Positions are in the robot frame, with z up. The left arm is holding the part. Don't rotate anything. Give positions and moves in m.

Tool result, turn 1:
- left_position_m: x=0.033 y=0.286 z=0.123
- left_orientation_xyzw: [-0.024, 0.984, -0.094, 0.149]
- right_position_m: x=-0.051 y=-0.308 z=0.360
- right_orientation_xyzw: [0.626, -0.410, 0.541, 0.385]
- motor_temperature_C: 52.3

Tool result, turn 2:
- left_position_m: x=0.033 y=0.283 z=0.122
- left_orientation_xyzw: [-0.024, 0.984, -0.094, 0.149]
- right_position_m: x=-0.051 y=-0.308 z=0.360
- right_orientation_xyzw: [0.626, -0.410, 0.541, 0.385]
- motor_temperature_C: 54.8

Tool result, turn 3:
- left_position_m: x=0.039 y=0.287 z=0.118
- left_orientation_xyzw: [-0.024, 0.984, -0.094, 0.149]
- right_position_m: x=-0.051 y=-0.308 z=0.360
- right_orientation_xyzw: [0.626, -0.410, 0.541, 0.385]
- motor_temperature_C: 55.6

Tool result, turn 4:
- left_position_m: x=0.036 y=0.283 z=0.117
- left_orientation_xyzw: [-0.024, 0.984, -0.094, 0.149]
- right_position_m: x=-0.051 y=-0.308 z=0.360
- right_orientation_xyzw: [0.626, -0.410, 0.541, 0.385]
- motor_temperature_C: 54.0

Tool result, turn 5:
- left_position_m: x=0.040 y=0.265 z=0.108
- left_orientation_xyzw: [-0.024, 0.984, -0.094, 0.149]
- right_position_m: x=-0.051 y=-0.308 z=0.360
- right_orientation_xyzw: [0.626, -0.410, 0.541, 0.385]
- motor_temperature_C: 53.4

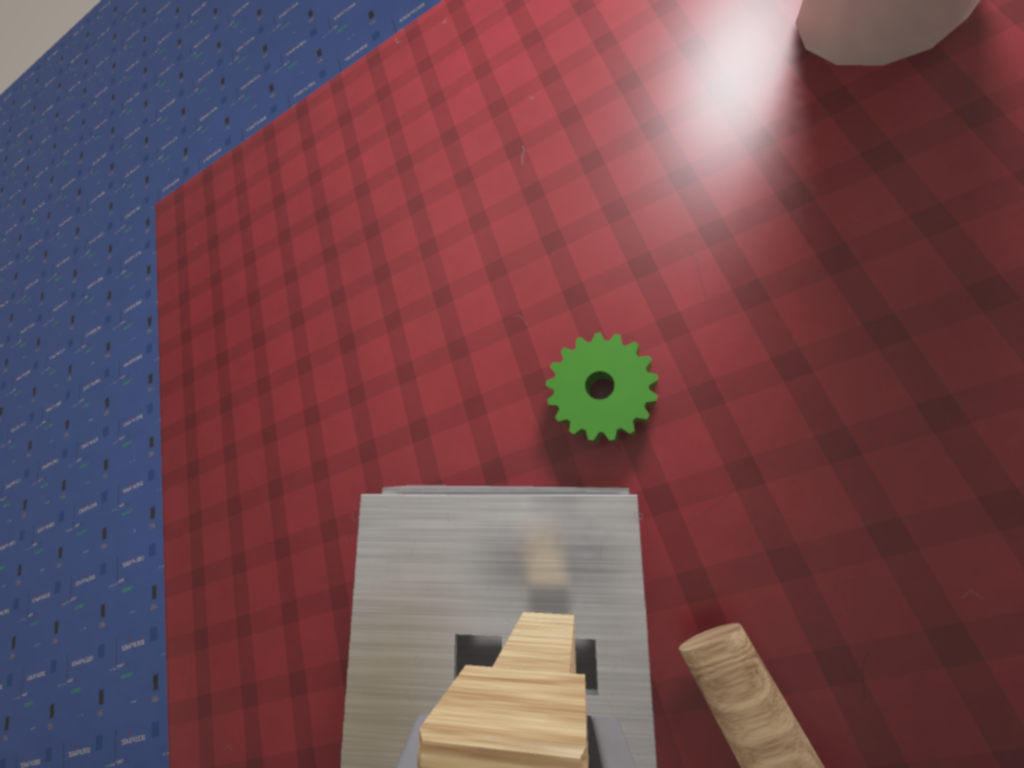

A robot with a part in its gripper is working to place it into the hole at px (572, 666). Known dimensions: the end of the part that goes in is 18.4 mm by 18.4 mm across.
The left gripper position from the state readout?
x=0.040 y=0.265 z=0.108
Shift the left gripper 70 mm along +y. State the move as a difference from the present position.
x=0.000 y=0.070 z=0.000
